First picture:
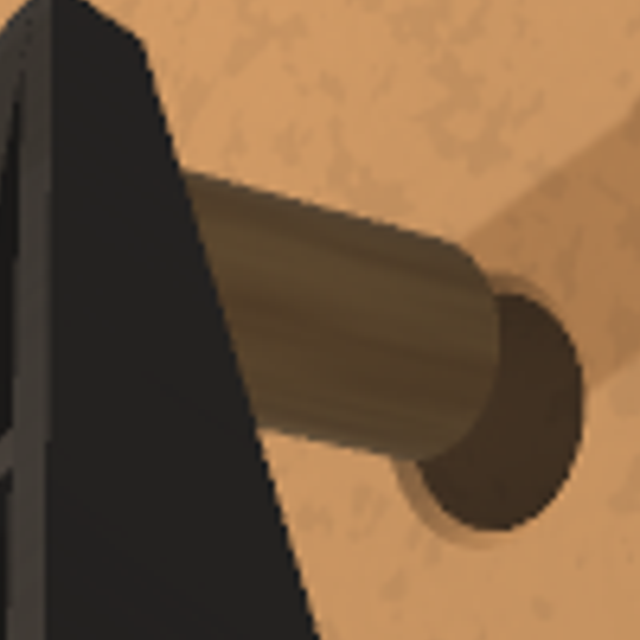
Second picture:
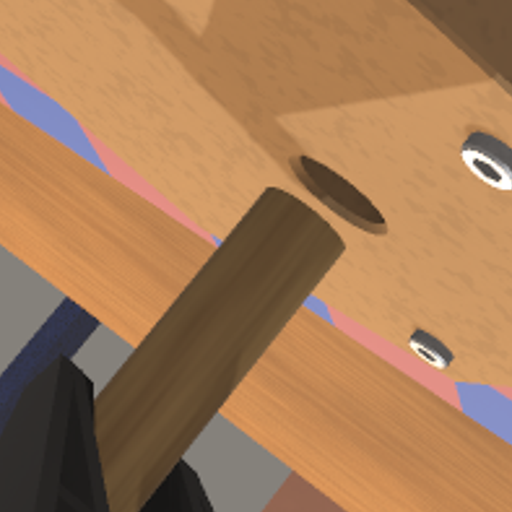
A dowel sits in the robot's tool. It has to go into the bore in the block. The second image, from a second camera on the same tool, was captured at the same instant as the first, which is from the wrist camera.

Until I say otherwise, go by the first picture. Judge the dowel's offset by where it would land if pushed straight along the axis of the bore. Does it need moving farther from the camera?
No.
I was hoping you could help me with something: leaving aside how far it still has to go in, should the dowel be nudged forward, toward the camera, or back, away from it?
forward
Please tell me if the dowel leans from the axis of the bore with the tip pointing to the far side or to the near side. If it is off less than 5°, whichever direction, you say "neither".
neither
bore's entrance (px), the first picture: (485, 408)
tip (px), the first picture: (417, 347)
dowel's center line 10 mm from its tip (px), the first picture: (242, 304)
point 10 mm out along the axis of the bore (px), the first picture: (313, 368)
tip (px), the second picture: (305, 219)
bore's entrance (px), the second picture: (337, 195)
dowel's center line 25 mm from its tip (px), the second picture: (111, 460)
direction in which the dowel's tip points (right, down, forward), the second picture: [0.62, -0.75, 0.24]
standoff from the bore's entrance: 2.8 mm
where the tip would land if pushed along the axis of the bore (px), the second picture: (325, 194)
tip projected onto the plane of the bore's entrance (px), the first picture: (463, 358)
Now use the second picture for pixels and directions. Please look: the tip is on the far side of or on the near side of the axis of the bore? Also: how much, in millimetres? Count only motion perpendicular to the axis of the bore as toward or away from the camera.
far side, 2.1 mm
